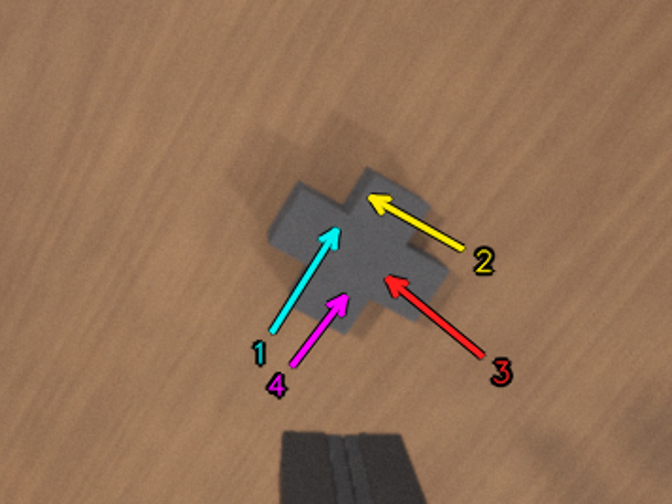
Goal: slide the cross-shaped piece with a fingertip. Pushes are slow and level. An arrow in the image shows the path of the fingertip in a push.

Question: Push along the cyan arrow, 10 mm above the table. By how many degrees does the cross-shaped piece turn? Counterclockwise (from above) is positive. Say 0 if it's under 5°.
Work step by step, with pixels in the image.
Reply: The push goes from [272, 331] to [335, 230].
In the image, it goes mostly up.
The center of mass is at [356, 251].
The push's line passes left of the center of mass.
Pushing up, left of the center of mass, turns it clockwise.
Answer: -23
